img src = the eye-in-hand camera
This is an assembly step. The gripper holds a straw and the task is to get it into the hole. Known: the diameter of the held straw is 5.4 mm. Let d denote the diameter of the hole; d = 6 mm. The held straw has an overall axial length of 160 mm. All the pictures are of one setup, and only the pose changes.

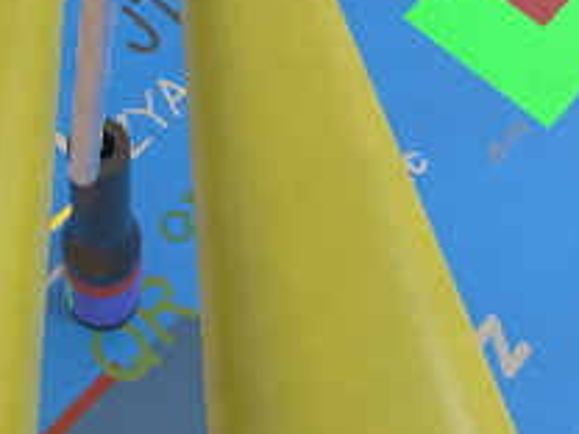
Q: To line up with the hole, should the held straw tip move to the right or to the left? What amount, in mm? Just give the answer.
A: Right, 3 mm
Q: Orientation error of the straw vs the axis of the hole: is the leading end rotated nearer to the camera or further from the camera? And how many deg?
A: Further, 0.7°
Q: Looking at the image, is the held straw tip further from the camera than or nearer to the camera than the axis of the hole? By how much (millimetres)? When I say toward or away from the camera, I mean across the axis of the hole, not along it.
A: Nearer, 7 mm
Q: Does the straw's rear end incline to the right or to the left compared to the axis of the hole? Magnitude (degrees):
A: Right, 3.6°
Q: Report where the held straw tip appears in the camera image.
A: (83, 170)

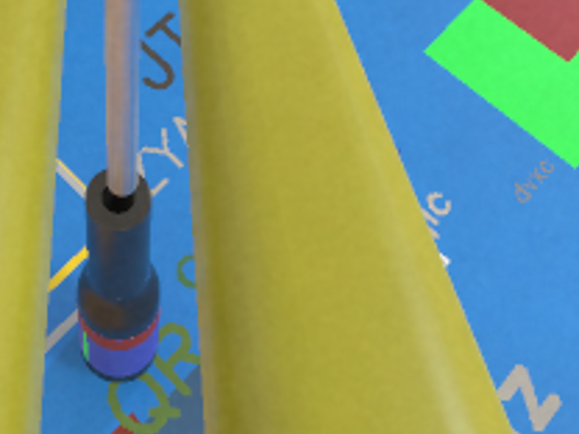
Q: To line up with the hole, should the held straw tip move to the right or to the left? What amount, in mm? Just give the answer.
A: Left, 1 mm
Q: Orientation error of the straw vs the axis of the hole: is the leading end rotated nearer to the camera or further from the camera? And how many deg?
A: Nearer, 0.3°
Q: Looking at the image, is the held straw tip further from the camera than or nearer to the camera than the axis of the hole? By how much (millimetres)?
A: Further, 1 mm
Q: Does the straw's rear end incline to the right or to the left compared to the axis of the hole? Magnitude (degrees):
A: 0.0°
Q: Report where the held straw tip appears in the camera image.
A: (122, 181)

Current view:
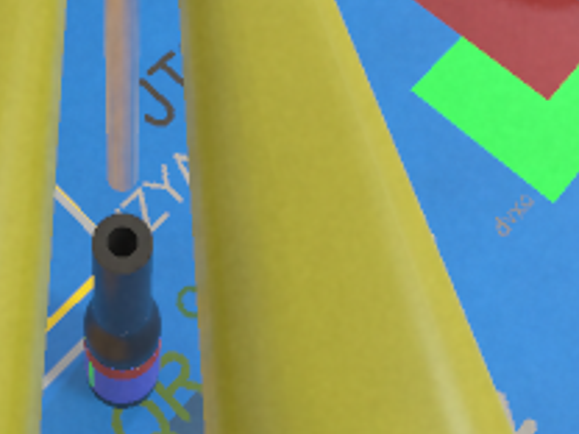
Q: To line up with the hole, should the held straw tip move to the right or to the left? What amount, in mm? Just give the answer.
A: 0 mm
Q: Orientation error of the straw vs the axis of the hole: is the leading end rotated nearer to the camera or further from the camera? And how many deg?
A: 0.0°
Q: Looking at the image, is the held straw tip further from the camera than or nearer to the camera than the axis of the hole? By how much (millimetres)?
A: 0 mm
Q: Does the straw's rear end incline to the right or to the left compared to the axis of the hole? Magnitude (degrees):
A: 0.0°
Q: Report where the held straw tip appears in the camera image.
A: (122, 176)

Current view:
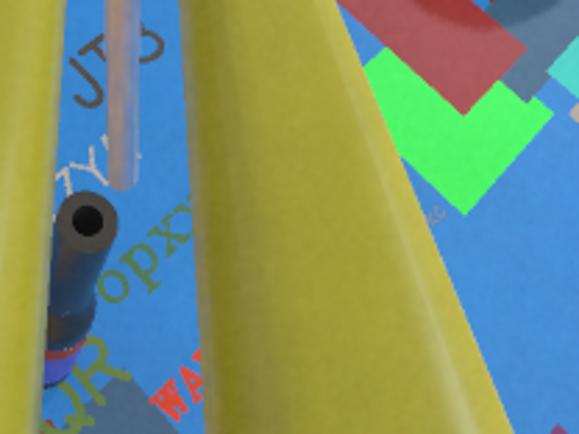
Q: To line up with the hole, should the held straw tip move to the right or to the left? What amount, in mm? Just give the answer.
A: Left, 3 mm
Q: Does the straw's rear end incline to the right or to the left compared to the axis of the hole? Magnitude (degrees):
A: Left, 9.8°
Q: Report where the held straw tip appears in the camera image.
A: (122, 176)

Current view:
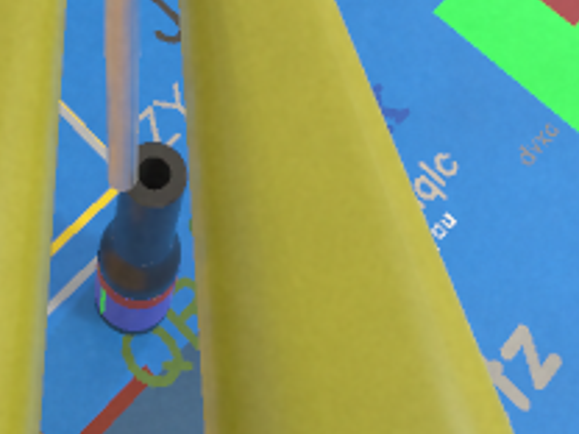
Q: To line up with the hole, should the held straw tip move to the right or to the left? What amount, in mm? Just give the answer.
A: Right, 5 mm
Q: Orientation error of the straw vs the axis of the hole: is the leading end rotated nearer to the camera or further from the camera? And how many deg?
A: Nearer, 4.0°
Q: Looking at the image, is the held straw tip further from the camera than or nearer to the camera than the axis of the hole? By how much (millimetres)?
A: Nearer, 2 mm
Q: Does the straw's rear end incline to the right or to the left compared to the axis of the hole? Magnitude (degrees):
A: Left, 3.6°
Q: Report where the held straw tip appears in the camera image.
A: (122, 176)

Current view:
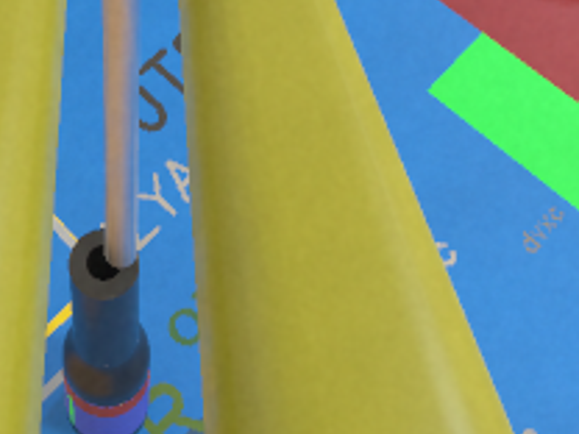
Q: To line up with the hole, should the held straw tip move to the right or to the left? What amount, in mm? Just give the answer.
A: Left, 3 mm
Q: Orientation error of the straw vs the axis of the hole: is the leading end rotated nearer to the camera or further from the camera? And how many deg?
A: Nearer, 7.4°
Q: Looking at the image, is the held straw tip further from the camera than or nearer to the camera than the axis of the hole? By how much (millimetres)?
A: Further, 1 mm
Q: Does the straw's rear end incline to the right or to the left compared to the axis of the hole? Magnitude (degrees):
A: Right, 0.3°
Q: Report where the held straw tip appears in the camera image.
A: (120, 253)
